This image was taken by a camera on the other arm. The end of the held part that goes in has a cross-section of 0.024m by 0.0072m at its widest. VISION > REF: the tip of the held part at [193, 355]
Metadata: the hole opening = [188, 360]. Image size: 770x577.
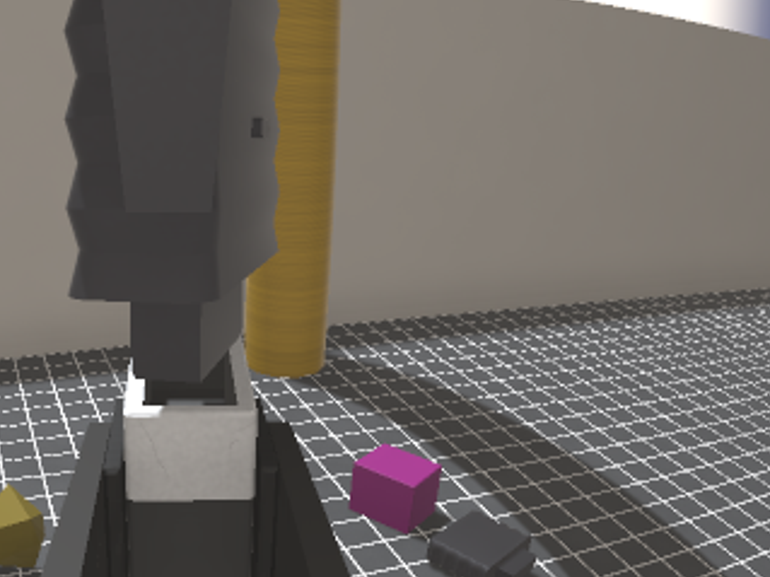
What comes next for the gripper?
Swing the held part's rear end 8 degrees nearer to the camera, pivoting on its tip. Twist it 14 degrees anticlockwise, as seen from its rear end. Shift the held part 10 mm further from the camera. Then slide it straight in.

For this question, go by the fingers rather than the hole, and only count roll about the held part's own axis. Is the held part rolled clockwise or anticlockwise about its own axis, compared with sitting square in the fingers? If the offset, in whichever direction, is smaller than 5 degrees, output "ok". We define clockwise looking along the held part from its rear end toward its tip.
clockwise

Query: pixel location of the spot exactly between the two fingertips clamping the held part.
[171, 195]

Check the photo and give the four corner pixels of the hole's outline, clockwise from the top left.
[149, 324], [224, 324], [237, 405], [142, 405]

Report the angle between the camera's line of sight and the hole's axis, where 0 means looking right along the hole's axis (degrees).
69 degrees

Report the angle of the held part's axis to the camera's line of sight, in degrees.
77 degrees

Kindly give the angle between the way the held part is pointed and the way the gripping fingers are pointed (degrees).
0 degrees

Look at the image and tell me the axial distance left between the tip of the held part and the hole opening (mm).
4 mm

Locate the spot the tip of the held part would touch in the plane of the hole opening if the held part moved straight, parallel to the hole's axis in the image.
[192, 390]

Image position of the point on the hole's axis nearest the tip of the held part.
[188, 327]
